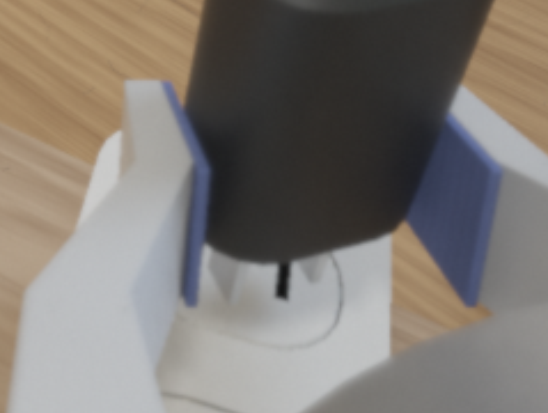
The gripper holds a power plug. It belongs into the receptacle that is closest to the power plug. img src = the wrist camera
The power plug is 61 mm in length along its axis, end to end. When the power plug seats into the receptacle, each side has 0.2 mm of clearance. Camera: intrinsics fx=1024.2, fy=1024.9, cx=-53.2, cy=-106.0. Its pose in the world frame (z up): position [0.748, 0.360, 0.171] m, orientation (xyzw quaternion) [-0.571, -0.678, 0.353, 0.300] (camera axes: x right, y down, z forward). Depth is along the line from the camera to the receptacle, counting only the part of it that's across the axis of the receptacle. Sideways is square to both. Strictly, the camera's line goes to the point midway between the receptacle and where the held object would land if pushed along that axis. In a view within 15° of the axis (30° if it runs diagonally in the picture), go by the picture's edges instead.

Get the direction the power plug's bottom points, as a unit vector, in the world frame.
[0.00, 0.00, -1.00]
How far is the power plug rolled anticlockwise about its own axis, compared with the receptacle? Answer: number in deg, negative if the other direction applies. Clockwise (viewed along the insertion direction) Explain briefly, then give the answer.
Across its bottom, its midline runs from (217, 287) to (307, 264)
Matched to the receptacle, that would run from (212, 261) to (315, 291)
So it's rolled about 35° anticlockwise
So: 35
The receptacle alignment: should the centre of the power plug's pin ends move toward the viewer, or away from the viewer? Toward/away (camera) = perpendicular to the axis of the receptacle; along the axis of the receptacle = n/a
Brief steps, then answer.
Bottom at (262, 276), receptacle at (238, 267)
Gap along the axis ≈ 4.4 mm
Pushed straight in, it lands at (257, 294)
Its miss has a component of 19.1 px toward the viewer
Scale that way ≈ 5.63 px/mm
Offset = 19.1 / 5.63 = 3.4 mm
So: away
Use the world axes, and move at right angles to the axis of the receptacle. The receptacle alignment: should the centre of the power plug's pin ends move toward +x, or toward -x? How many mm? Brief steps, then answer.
Move to the right ≈ -3.4 mm, along [0.28, 0.96, 0.00]
Move away from the viewer ≈ 3.4 mm, along [-0.96, 0.28, 0.00]
x: -3.4 × 0.28 + 3.4 × -0.96 = -4.2 mm
So: -x, 4.2 mm
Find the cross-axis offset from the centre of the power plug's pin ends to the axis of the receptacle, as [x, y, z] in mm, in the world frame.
[-4.2, -2.3, 0.0]
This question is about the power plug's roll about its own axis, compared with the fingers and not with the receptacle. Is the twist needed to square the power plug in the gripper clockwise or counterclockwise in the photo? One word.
clockwise
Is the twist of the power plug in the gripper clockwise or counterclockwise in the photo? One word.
counterclockwise
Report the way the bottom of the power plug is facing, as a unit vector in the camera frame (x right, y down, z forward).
[0.00, 0.82, 0.57]
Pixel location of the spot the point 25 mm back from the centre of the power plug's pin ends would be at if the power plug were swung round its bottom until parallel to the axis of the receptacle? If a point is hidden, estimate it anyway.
(297, 156)
